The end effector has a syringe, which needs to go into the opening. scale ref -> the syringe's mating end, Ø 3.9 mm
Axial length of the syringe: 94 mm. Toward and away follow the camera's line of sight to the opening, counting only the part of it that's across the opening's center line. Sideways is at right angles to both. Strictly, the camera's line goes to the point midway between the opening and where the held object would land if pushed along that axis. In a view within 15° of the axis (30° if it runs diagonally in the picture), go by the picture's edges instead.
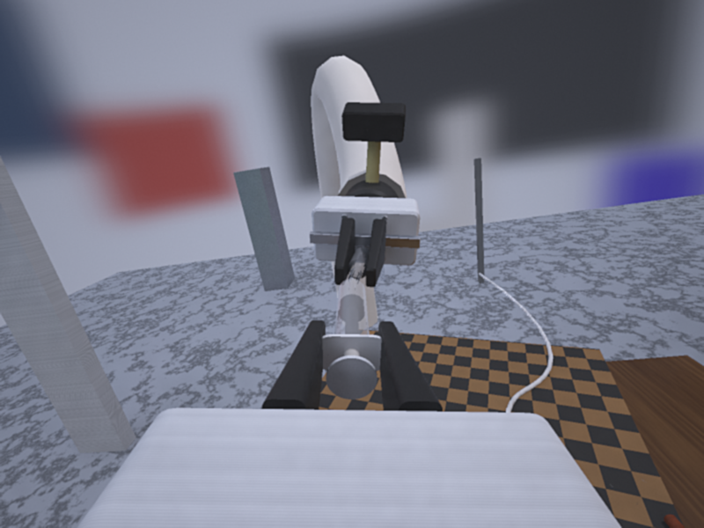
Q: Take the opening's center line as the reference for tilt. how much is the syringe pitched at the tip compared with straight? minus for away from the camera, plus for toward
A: +2°
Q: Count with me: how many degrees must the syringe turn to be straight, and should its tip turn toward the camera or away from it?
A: 2 degrees, away from the camera.
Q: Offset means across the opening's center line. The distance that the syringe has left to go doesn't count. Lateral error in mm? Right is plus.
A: -1.1 mm
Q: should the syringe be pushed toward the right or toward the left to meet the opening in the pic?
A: toward the right
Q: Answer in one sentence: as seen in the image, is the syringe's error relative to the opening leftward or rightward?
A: Its error is leftward.
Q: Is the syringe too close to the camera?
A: Yes.
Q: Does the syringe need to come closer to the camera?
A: No.
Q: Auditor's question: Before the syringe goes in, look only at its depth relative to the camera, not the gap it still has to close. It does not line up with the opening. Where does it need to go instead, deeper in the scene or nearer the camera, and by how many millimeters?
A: Deeper in the scene, 1.2 mm
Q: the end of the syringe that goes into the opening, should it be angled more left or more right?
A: right
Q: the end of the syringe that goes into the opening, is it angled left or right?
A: left
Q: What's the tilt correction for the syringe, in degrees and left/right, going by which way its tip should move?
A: 8° right
